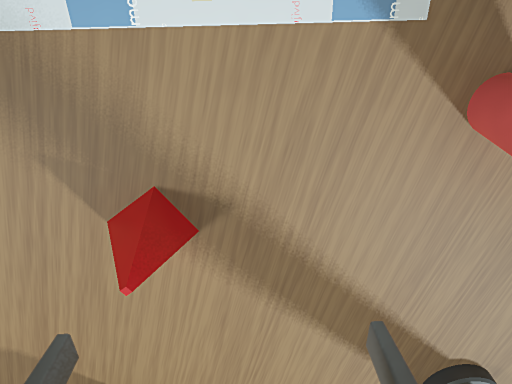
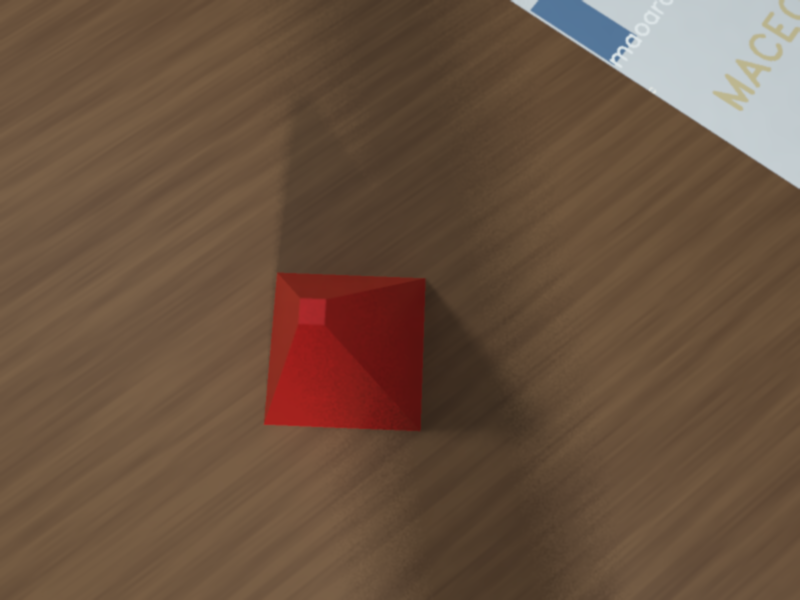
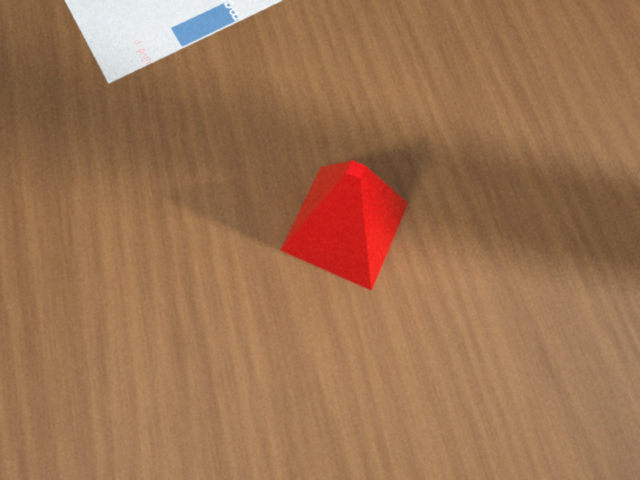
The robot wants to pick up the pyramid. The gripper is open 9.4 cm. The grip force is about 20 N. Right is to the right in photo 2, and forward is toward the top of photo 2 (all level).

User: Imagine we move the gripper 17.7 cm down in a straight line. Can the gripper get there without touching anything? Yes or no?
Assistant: Yes
